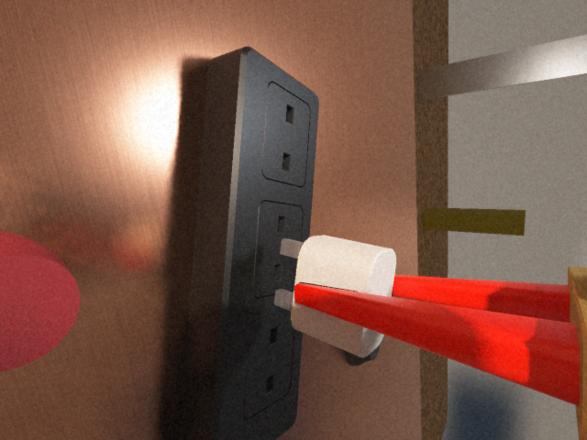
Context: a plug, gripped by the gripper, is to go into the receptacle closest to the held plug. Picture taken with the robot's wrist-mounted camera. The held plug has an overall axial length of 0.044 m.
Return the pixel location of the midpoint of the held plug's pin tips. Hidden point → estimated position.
(279, 271)

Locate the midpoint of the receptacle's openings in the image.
(280, 248)

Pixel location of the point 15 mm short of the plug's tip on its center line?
(309, 280)

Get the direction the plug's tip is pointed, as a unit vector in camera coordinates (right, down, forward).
[-0.80, -0.15, 0.58]

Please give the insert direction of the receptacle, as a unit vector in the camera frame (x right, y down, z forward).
[-0.81, -0.05, 0.58]

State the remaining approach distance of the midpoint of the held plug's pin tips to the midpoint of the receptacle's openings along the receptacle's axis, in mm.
6 mm

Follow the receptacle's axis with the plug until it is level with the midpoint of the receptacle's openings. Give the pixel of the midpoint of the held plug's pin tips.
(268, 269)

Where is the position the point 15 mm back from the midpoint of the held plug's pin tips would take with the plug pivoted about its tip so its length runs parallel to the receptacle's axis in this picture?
(309, 276)

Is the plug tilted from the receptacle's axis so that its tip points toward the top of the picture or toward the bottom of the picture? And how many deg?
6° up

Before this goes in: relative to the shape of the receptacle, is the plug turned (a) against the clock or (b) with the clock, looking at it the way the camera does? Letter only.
a

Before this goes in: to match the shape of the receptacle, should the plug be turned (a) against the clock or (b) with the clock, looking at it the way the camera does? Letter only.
b

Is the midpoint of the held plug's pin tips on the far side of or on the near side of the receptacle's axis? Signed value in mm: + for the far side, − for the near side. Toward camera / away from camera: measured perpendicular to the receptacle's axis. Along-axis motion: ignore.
-6

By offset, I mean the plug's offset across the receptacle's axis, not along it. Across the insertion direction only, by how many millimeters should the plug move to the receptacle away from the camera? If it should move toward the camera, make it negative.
+6 mm

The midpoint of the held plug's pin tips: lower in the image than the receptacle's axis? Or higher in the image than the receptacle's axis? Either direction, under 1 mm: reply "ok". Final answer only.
Lower

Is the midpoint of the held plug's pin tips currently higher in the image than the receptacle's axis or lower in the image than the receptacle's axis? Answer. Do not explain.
Lower

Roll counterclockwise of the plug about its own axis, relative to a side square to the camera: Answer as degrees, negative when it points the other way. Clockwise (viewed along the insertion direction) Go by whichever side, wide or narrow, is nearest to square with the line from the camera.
+18

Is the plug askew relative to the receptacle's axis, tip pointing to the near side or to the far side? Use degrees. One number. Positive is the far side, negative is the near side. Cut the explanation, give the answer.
-1
